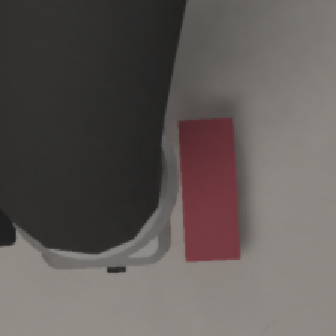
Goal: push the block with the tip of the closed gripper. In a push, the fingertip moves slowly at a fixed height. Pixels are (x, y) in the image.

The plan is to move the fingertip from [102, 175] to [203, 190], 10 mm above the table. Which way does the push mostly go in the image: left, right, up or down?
right

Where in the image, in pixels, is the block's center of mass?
[209, 190]

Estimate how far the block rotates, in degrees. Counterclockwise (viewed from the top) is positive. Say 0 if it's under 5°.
0
